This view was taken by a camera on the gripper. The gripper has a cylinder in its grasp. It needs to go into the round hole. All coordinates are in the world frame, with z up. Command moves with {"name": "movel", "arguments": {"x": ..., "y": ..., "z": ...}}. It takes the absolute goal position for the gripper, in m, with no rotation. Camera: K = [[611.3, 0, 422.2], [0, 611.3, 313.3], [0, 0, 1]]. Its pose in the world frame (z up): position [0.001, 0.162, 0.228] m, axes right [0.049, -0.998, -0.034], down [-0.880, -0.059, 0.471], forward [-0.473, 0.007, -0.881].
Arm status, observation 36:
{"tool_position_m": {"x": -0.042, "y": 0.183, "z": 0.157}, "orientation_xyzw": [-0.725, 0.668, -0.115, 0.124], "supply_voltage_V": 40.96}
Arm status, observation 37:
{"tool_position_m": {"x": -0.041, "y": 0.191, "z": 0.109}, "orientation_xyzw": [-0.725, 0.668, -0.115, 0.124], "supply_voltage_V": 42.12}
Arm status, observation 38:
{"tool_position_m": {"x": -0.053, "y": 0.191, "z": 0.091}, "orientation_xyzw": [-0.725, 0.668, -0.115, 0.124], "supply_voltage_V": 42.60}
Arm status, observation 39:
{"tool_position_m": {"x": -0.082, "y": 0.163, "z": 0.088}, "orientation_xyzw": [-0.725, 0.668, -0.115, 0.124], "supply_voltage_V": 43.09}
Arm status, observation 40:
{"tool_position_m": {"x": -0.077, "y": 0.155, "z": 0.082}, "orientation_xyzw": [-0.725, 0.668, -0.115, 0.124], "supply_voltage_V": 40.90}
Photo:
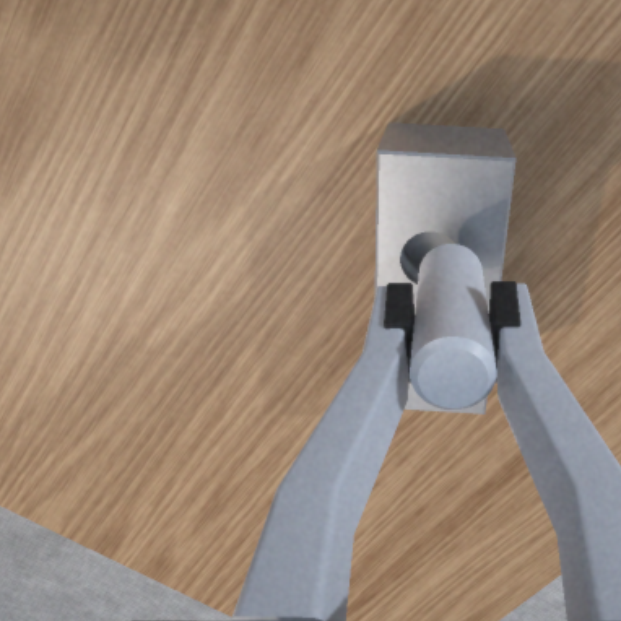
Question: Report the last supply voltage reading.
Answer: 40.90 V
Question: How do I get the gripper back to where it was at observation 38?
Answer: {"name": "movel", "arguments": {"x": -0.053, "y": 0.191, "z": 0.091}}
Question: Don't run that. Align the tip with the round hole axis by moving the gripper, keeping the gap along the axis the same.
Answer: {"name": "movel", "arguments": {"x": -0.078, "y": 0.162, "z": 0.082}}
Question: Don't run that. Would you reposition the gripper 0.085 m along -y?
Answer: {"name": "movel", "arguments": {"x": -0.077, "y": 0.070, "z": 0.082}}
